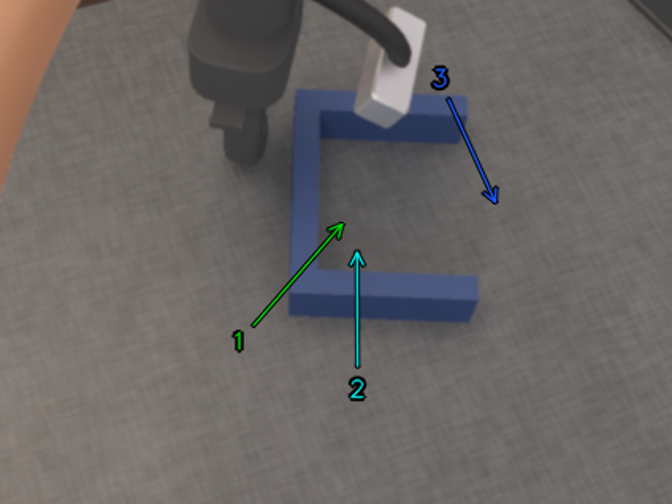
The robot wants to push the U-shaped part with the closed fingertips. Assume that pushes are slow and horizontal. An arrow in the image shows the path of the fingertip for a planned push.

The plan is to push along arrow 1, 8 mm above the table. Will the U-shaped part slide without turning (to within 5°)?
No.
